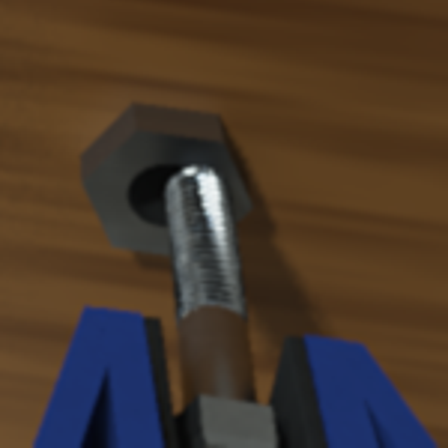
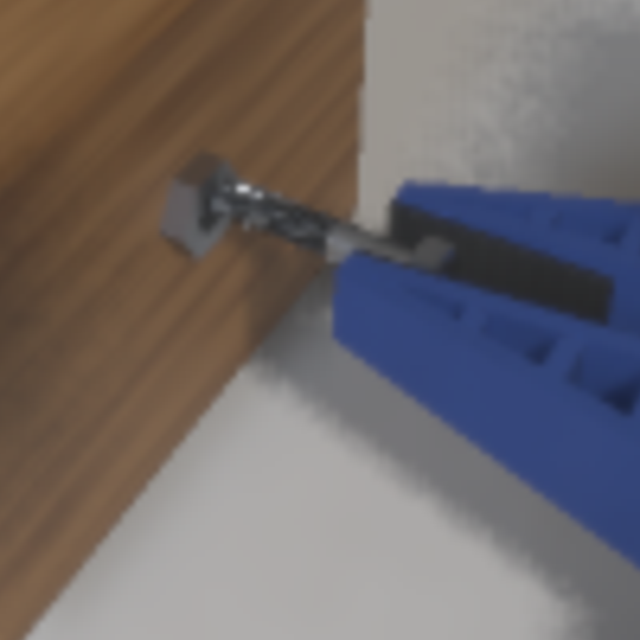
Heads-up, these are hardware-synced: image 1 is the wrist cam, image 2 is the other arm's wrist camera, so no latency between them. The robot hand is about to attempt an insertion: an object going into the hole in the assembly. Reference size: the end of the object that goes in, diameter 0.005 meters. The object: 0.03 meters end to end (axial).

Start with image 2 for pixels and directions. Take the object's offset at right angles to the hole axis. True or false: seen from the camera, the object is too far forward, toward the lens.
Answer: False
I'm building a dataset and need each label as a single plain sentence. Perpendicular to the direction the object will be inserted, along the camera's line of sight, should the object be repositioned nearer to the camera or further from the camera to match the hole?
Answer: It should be repositioned nearer to the camera.
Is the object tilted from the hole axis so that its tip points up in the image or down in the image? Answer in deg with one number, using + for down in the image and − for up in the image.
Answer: -1.2
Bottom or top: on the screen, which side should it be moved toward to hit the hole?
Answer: bottom
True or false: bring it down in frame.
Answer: True
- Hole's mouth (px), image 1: (167,195)
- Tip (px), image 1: (198,192)
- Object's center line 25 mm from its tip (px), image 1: (223,434)
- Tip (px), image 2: (223,194)
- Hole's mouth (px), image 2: (212,210)
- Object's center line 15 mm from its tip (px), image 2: (333,237)
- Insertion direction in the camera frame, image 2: [-0.89, -0.37, 0.27]
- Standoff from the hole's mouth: 0.2 mm
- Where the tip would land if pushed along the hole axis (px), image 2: (222,194)
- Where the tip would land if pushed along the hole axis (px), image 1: (198,190)
